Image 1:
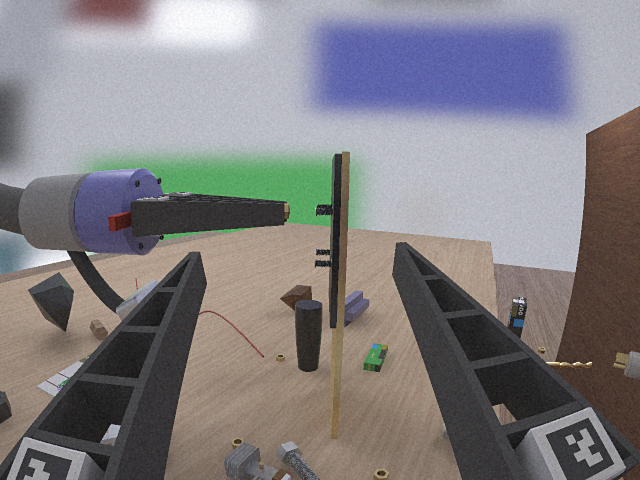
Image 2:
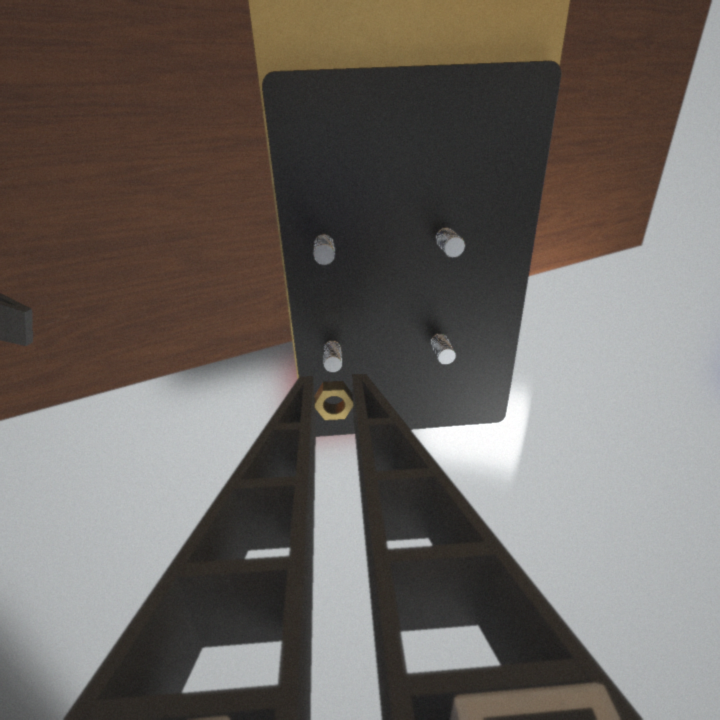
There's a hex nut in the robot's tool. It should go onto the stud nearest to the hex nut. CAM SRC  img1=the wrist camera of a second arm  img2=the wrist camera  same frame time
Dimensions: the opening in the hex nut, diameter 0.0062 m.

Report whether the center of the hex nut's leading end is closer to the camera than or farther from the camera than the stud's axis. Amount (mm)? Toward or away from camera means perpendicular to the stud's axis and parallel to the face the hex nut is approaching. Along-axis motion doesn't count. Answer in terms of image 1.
0 mm
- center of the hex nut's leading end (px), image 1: [289, 211]
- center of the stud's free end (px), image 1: [315, 211]
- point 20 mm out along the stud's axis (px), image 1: [285, 211]
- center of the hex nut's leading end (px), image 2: [333, 395]
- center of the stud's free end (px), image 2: [332, 364]
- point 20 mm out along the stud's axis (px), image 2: [334, 400]
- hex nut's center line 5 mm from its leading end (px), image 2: [334, 405]
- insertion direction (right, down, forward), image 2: [-0.07, -0.50, 0.86]
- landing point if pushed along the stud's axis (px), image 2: [332, 364]
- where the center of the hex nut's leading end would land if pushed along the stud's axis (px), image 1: [315, 211]
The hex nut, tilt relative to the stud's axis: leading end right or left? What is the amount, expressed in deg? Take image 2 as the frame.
0°
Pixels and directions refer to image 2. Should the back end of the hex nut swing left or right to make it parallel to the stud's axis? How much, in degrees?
0°
